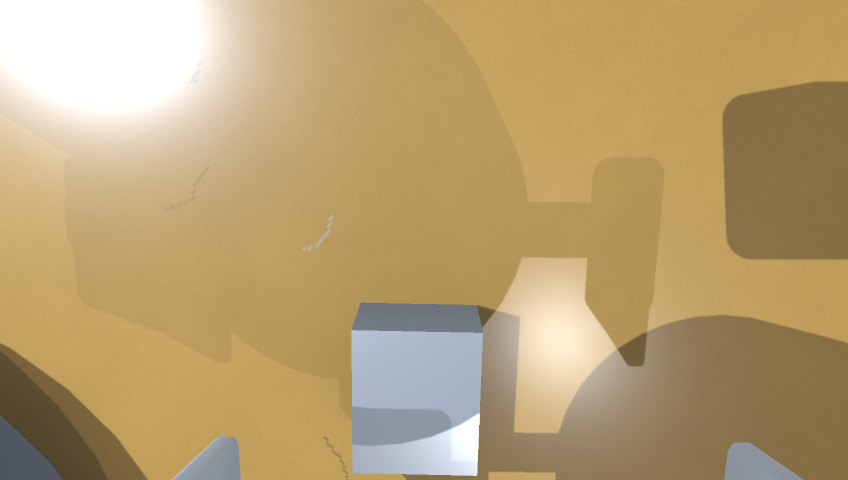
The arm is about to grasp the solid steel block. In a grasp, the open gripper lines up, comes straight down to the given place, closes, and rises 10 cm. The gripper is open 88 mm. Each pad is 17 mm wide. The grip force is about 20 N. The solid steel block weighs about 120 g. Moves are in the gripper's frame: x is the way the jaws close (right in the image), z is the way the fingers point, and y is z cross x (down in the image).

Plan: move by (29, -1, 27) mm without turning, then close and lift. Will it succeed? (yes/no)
no

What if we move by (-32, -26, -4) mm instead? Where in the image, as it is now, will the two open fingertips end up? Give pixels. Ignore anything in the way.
(33, 351) and (556, 357)

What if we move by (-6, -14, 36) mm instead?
(254, 331) and (633, 335)
